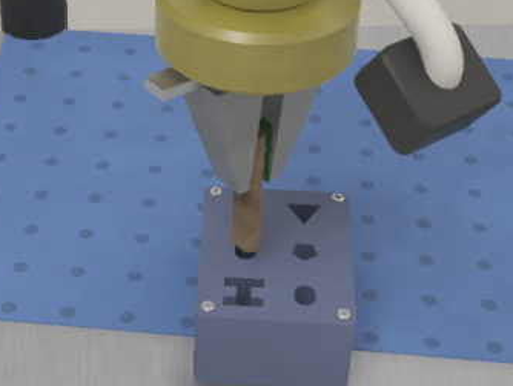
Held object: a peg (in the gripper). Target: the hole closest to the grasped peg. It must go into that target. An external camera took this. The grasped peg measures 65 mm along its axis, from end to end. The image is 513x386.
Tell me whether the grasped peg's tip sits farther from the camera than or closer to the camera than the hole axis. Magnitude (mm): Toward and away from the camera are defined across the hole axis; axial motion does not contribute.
6 mm closer
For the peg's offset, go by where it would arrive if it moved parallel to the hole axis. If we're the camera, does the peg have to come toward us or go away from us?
away from us
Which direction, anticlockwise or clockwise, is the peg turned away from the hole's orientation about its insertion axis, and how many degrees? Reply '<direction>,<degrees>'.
anticlockwise,40
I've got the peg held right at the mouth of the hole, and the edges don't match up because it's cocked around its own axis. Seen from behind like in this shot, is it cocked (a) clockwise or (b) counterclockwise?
b
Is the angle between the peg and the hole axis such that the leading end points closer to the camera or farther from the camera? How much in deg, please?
0°
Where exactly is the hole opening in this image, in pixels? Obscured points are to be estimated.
(245, 248)
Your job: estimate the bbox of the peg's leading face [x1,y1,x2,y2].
[233, 234, 258, 252]
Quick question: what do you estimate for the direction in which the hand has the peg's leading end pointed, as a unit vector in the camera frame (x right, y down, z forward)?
[0.00, 0.81, 0.59]
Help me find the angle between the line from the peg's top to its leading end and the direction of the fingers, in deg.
3
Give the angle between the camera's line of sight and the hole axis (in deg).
49
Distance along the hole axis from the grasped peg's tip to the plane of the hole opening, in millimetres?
8 mm
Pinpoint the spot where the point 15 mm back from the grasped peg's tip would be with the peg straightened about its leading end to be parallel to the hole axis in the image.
(247, 218)
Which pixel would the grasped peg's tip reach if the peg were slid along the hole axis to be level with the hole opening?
(244, 256)
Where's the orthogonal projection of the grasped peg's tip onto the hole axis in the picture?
(246, 234)
